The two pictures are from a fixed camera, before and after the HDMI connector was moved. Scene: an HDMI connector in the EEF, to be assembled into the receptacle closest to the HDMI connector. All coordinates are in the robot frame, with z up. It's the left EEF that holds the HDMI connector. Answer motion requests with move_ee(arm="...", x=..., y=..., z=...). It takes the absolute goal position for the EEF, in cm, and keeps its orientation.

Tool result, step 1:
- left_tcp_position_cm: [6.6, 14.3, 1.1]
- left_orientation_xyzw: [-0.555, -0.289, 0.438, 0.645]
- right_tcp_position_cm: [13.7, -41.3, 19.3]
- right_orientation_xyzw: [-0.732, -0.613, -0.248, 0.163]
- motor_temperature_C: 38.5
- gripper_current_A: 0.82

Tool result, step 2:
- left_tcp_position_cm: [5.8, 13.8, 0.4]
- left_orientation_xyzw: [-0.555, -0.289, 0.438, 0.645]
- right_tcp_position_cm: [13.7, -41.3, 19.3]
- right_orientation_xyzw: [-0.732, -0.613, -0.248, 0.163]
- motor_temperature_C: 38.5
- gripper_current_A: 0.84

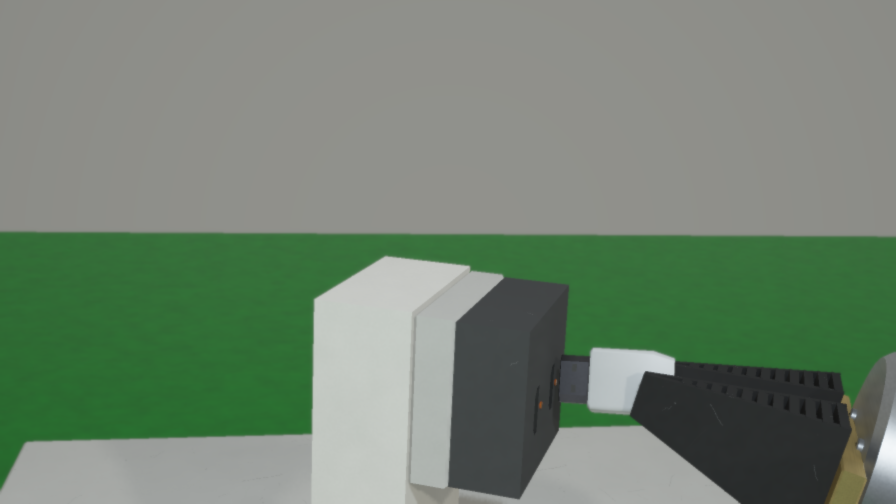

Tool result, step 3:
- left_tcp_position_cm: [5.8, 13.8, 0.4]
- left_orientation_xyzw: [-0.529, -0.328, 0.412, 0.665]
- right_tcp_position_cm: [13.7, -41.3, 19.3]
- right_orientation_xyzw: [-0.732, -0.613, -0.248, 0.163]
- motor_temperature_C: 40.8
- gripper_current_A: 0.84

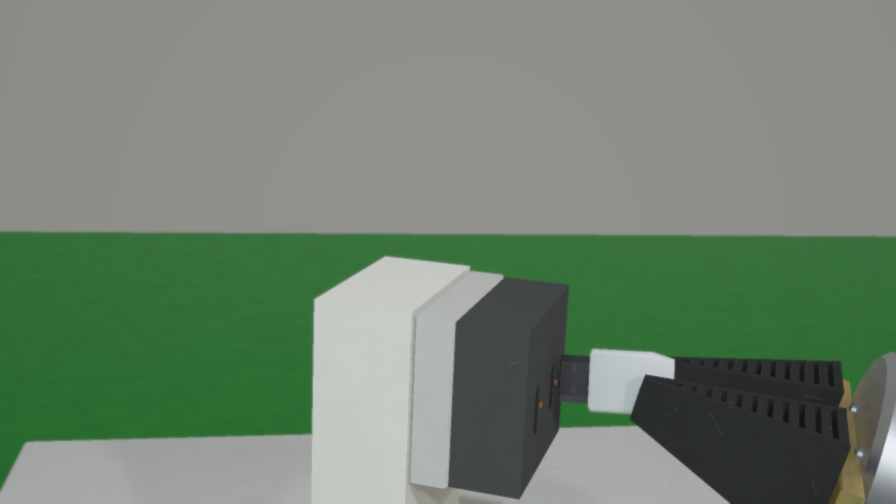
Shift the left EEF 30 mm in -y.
move_ee(arm="left", x=5.8, y=10.8, z=0.4)
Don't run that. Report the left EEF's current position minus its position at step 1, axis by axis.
[-0.8, -0.5, -0.7]
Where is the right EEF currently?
[13.7, -41.3, 19.3]
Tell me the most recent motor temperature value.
40.8 C
